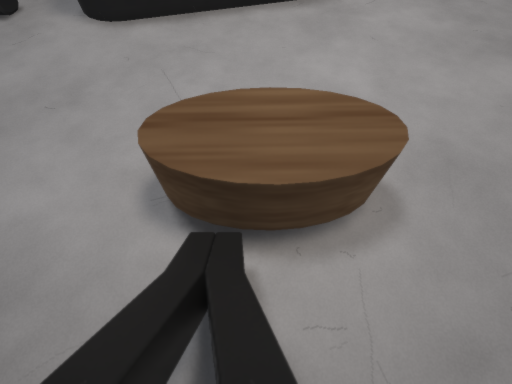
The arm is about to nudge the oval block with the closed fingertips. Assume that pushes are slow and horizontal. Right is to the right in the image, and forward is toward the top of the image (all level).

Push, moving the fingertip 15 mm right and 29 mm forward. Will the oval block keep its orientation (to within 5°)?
Yes.

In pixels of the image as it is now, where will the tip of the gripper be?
(256, 188)

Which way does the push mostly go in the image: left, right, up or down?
up

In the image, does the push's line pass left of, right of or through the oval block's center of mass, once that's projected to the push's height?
Through it
